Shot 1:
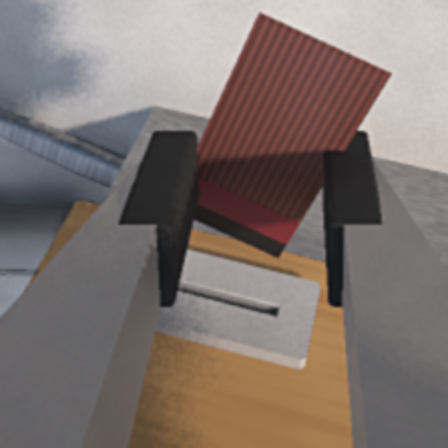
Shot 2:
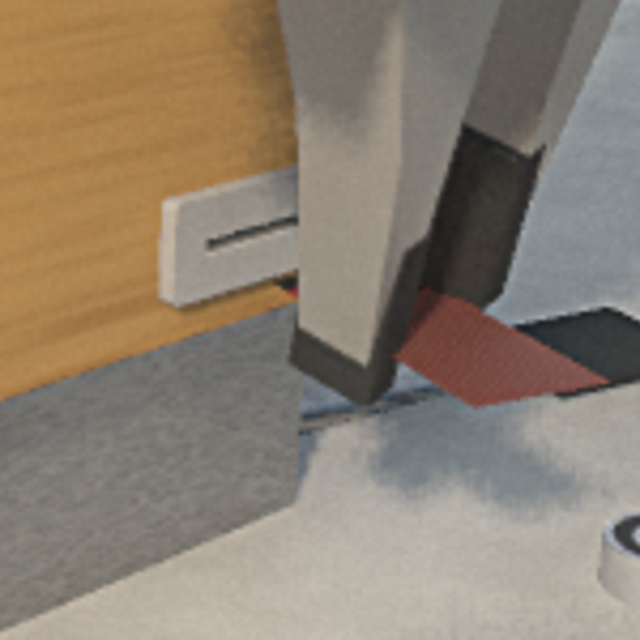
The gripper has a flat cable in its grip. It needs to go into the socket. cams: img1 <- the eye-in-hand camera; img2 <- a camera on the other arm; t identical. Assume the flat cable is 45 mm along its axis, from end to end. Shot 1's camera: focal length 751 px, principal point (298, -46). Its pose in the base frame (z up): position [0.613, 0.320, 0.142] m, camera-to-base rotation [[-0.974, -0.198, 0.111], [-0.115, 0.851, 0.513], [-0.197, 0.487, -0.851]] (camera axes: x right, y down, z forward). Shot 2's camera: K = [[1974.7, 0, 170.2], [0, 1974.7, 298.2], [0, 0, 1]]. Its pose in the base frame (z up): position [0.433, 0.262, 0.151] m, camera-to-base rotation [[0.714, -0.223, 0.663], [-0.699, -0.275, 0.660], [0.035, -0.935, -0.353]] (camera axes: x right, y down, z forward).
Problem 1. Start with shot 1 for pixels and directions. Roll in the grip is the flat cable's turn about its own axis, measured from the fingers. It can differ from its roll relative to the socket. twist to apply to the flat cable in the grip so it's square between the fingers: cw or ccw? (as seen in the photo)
ccw

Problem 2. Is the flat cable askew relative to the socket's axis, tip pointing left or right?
Left

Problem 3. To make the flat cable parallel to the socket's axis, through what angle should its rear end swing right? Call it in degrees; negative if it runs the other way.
-15

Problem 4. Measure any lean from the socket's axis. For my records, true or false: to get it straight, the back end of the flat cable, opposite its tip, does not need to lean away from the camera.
False

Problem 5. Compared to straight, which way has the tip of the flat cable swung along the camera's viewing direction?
Away from the camera

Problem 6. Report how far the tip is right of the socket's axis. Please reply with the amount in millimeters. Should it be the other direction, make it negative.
0.1

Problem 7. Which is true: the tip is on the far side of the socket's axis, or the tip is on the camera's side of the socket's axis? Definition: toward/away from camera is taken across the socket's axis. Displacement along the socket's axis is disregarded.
Far side
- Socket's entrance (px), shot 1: (217, 295)
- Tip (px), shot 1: (224, 232)
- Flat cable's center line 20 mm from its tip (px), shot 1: (264, 156)
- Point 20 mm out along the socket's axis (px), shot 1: (224, 218)
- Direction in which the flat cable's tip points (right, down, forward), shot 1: [-0.37, 0.78, 0.51]
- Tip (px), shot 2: (335, 272)
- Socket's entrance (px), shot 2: (262, 231)
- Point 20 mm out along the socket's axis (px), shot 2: (370, 269)
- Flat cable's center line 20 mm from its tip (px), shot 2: (421, 323)
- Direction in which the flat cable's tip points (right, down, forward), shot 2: [-0.49, -0.34, 0.80]
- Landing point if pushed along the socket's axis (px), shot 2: (263, 246)
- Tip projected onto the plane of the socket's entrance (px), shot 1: (219, 283)

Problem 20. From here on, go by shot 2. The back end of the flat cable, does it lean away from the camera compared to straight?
No

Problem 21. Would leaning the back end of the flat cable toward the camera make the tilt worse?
Yes

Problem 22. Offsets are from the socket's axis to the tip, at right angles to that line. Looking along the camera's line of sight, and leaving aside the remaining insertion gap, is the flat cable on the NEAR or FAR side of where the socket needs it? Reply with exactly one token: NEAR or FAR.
FAR
